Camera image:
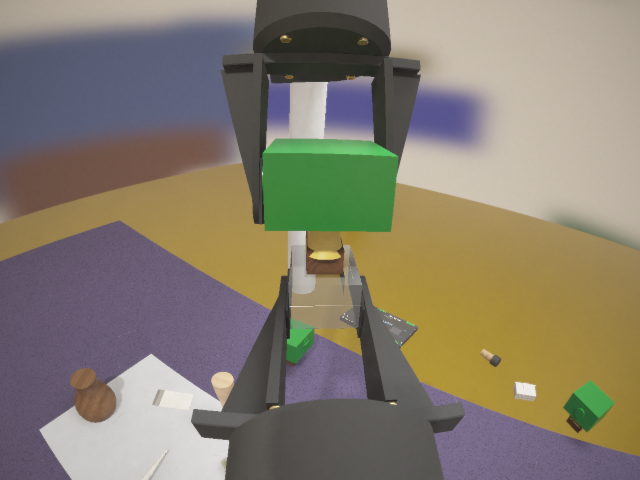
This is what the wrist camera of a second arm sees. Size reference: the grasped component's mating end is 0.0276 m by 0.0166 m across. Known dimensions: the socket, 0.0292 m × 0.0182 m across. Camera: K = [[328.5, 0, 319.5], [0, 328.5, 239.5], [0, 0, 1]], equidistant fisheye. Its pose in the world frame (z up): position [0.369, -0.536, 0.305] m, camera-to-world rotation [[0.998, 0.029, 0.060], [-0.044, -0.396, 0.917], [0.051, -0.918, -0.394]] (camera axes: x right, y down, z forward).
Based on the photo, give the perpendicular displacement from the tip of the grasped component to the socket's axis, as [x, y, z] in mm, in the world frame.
[0.0, -0.8, 0.0]
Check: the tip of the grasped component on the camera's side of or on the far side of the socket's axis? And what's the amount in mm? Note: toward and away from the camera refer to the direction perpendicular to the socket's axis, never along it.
1 mm to the far side
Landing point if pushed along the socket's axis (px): [322, 262]
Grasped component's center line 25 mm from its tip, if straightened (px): [324, 212]
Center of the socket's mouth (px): [323, 262]
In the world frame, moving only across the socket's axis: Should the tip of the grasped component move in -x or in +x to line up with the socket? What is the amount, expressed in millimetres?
0 mm
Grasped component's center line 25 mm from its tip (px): [324, 213]
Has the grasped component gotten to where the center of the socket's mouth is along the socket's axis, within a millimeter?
Yes
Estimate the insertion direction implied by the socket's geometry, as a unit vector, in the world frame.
[0.03, 0.00, -1.00]
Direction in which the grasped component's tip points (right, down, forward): [-0.03, 0.92, 0.40]
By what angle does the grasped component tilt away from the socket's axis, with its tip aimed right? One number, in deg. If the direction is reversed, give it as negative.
-1
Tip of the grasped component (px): [322, 261]
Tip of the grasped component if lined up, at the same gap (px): [323, 262]
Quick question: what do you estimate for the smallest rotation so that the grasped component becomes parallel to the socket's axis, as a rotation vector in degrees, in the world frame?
[0, -1, 0]
